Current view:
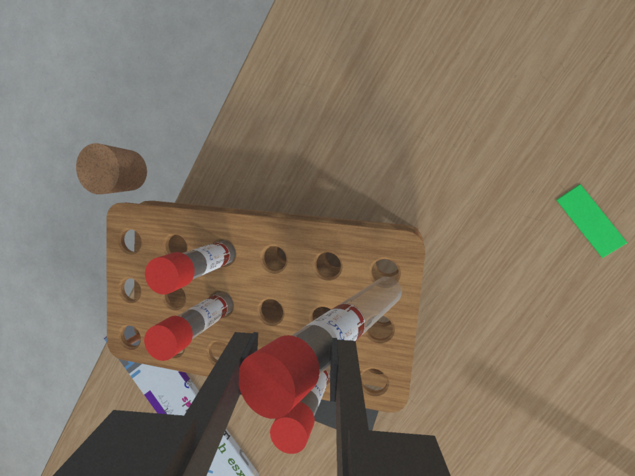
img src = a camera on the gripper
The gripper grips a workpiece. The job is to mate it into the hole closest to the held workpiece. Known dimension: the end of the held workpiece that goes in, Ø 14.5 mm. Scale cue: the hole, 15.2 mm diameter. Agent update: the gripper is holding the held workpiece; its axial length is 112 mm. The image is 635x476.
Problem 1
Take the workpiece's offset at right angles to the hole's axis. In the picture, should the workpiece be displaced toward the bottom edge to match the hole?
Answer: No
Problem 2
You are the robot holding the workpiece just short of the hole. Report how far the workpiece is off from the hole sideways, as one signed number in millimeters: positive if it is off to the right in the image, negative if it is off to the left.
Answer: +3 mm
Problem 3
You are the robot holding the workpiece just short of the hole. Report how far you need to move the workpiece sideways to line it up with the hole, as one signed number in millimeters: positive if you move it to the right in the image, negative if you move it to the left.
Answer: -3 mm
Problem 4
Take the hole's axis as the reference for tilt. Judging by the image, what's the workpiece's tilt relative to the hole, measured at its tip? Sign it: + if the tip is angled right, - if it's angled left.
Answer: 13°
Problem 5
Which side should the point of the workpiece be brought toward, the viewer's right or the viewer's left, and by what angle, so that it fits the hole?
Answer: The viewer's left, 13°
